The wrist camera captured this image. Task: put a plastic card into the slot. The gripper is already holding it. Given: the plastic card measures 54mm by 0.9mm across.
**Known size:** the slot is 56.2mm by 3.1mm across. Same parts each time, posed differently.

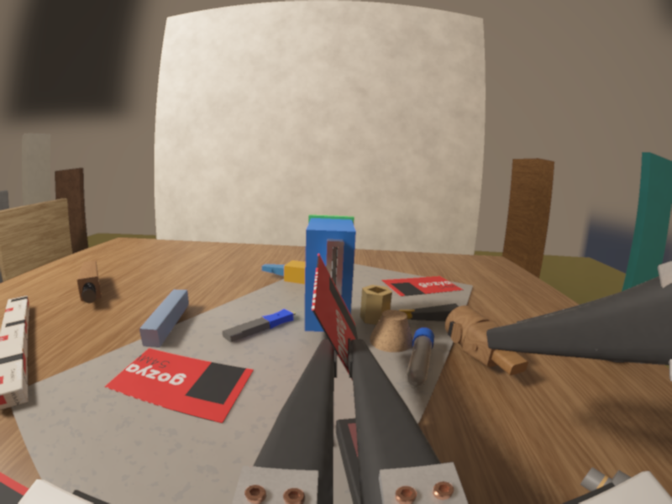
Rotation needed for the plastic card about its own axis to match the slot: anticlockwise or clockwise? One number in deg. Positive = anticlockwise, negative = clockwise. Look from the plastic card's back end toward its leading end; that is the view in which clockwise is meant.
-28
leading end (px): [337, 290]
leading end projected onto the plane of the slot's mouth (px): [337, 284]

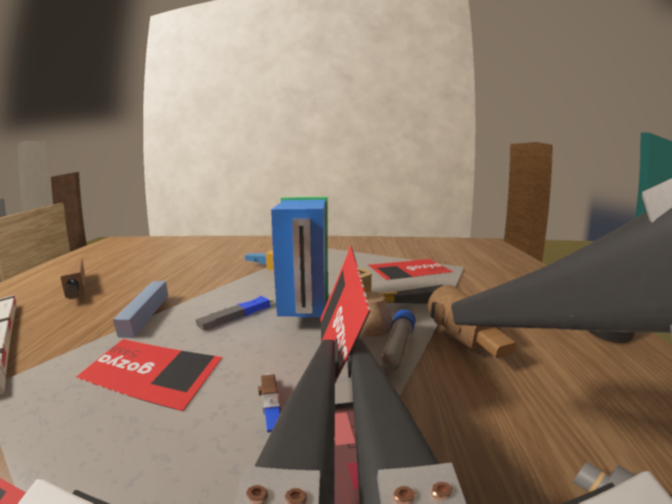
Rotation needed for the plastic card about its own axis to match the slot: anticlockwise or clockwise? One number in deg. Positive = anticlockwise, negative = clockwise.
21
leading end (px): [335, 283]
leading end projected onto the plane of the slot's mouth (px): [335, 281]

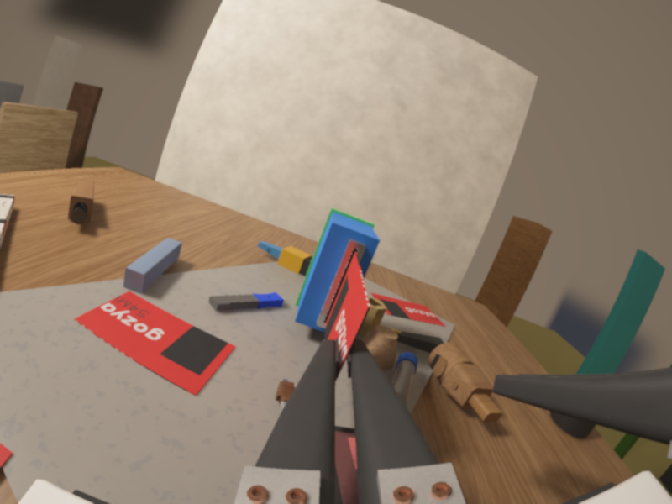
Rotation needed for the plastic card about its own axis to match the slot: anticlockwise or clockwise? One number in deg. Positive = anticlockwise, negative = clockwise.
0
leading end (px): [340, 289]
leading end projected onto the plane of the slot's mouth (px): [340, 287]

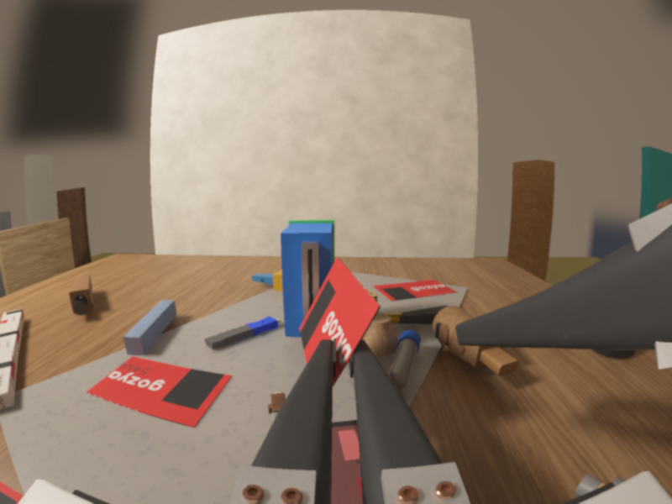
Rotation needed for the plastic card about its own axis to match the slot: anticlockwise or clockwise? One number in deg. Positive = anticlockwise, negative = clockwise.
28
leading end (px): [318, 294]
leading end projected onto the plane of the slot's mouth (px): [318, 290]

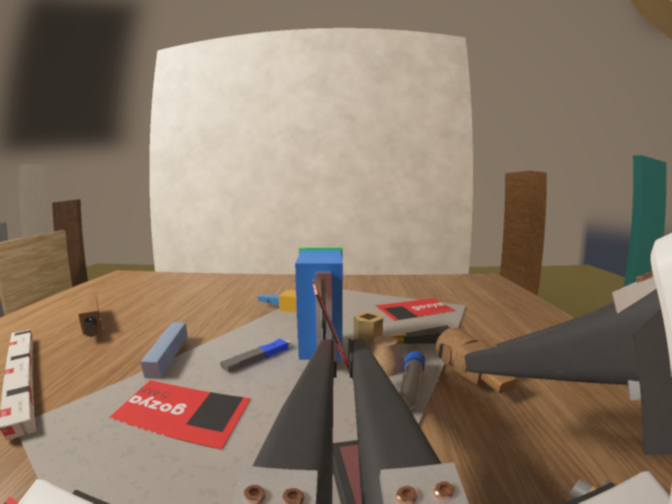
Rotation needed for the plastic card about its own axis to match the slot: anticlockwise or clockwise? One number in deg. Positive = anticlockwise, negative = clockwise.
-22
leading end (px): [329, 317]
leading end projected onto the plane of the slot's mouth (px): [328, 309]

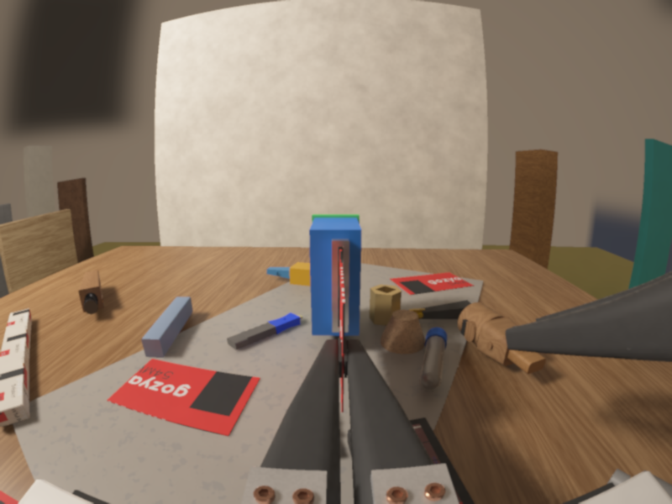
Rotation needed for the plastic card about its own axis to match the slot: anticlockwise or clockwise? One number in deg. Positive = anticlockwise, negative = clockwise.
0
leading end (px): [340, 289]
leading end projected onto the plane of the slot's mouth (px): [340, 288]

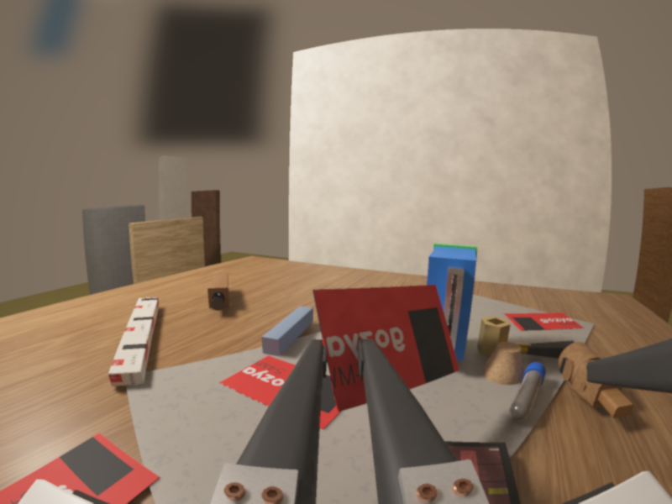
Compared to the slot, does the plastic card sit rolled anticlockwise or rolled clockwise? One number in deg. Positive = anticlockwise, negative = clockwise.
30
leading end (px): [447, 327]
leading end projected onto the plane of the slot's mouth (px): [451, 309]

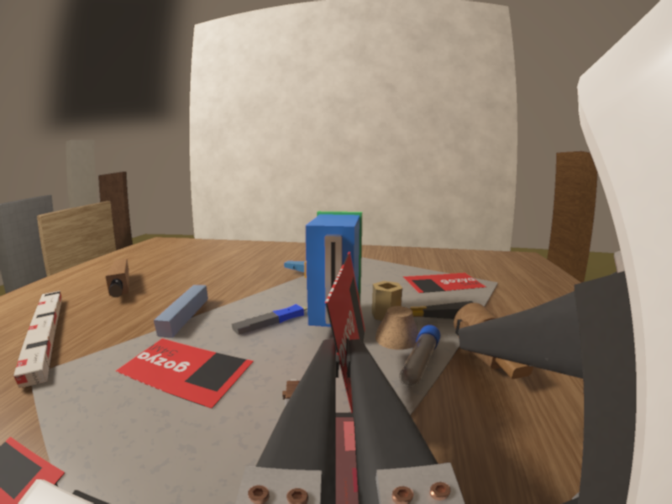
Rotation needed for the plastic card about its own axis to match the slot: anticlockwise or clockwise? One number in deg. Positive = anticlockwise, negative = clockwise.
-12
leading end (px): [357, 292]
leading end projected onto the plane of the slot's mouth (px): [358, 285]
